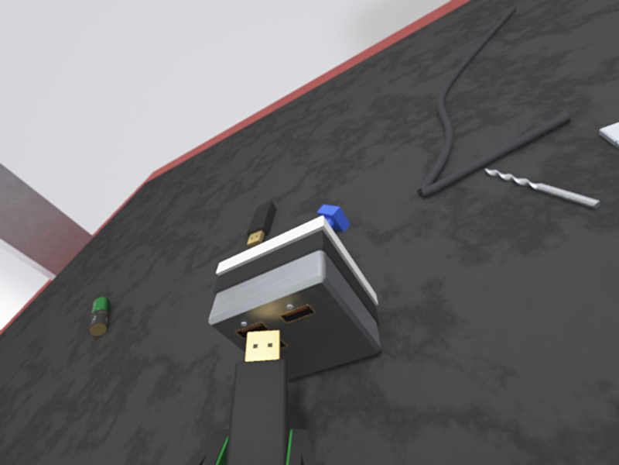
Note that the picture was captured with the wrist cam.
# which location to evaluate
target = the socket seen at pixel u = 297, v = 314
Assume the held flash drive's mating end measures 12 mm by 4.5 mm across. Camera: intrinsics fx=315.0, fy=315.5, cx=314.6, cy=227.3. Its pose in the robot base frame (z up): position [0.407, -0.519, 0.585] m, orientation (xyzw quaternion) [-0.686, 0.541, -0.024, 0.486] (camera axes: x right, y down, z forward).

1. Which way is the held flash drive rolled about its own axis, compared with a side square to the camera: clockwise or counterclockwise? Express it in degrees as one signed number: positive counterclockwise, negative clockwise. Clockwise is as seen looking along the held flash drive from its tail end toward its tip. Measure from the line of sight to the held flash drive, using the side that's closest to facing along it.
7
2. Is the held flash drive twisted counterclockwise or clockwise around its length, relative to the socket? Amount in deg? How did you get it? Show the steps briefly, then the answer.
Across its tip, its midline runs from (248, 334) to (279, 332)
Matched to the socket, that would run from (251, 338) to (277, 329)
So it's rolled about 30° clockwise
Answer: clockwise, 30 degrees
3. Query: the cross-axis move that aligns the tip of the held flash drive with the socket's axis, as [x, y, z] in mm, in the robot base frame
[6.9, -12.8, -0.2]
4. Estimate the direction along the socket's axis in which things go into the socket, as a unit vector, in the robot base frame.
[0.88, 0.48, 0.00]
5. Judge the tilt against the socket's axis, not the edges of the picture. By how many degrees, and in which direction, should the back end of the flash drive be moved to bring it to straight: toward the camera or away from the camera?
7°, toward the camera
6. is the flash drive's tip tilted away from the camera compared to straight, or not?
no
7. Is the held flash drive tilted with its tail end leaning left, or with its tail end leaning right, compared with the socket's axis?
right
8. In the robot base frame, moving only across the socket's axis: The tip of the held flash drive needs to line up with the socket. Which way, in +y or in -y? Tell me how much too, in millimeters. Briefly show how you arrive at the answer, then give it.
Move right ≈ 11.7 mm, along [0.38, -0.70, -0.60]
Move away from the camera ≈ -8.5 mm, along [-0.29, 0.53, -0.80]
y: 11.7 × -0.7 + -8.5 × 0.53 = -12.7 mm
Answer: -y, 12.7 mm
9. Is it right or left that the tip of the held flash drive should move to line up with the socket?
right
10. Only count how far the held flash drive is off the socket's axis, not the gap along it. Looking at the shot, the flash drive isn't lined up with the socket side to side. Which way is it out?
Left
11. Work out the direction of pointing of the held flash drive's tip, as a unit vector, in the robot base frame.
[0.87, 0.47, 0.15]
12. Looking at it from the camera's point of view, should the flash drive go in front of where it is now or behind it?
front
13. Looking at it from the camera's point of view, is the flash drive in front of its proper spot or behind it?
behind
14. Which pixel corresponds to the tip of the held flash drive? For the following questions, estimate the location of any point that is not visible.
(264, 333)
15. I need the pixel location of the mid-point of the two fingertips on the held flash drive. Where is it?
(261, 437)
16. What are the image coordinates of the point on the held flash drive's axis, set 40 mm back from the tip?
(258, 462)
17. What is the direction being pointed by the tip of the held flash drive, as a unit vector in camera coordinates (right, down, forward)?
[-0.07, -0.70, 0.71]
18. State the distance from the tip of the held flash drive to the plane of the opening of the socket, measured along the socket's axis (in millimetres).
3.7 mm
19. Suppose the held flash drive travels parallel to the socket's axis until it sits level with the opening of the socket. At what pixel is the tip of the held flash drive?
(265, 325)
